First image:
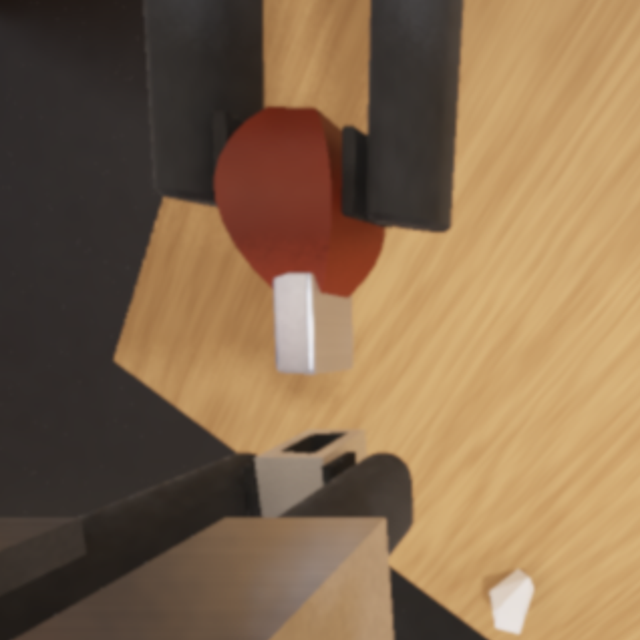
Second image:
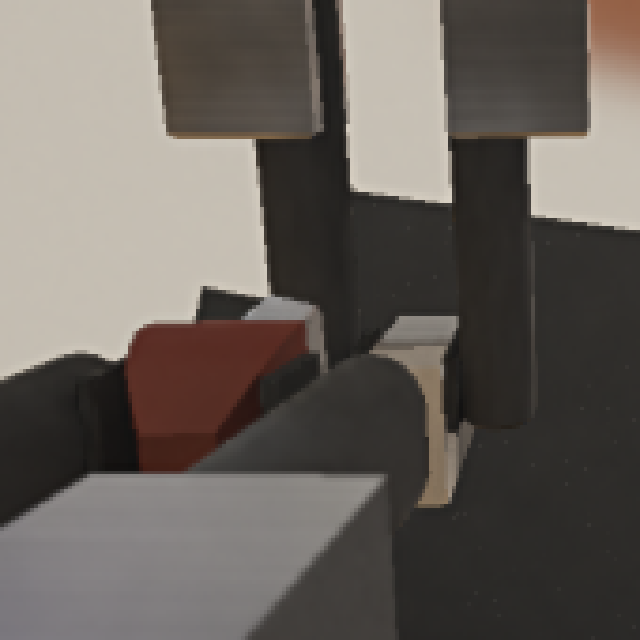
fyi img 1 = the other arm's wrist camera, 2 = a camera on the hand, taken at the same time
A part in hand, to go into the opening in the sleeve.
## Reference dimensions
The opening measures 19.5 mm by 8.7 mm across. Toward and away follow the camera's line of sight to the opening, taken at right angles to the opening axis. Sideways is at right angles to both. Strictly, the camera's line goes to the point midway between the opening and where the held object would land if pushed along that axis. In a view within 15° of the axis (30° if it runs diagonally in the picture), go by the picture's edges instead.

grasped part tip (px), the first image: (315, 370)
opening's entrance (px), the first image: (314, 442)
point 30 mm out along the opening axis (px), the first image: (300, 309)
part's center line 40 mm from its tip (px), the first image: (308, 147)
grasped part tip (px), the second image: (299, 354)
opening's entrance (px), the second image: (402, 438)
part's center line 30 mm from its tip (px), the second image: (230, 431)
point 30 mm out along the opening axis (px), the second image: (367, 502)
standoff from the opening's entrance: 19 mm
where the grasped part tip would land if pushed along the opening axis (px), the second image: (329, 326)
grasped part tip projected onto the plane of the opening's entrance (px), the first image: (325, 468)
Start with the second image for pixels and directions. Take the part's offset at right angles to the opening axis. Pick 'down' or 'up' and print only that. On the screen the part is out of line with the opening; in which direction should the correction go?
down
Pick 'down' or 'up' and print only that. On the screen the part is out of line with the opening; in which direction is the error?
up
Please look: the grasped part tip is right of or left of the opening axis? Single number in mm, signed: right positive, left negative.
-11
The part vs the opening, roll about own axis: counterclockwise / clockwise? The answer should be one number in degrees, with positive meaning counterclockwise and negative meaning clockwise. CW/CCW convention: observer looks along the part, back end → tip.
0
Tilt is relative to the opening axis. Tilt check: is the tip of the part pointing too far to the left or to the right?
right
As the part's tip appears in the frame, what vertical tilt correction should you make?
Tip tilted down
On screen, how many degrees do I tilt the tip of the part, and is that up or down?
5°, down
